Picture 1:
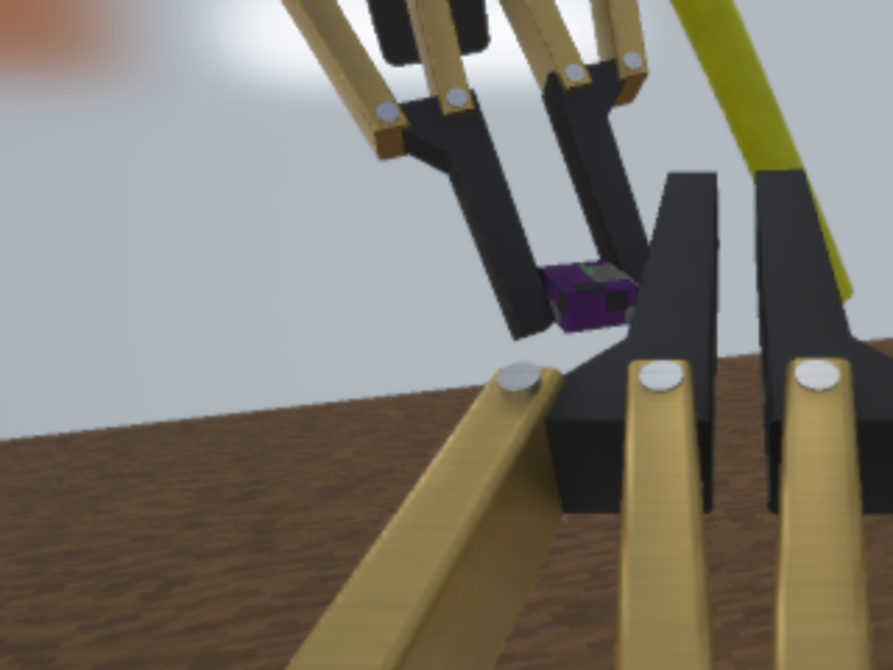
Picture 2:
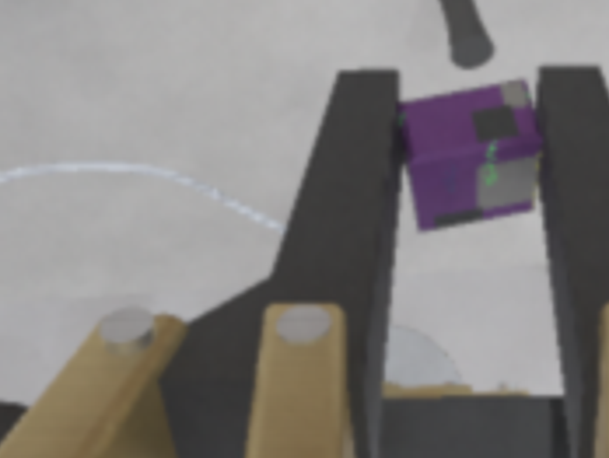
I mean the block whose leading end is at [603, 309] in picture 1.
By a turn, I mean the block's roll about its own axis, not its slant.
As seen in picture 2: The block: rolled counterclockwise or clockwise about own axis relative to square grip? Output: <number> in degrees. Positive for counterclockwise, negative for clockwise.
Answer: +11.2
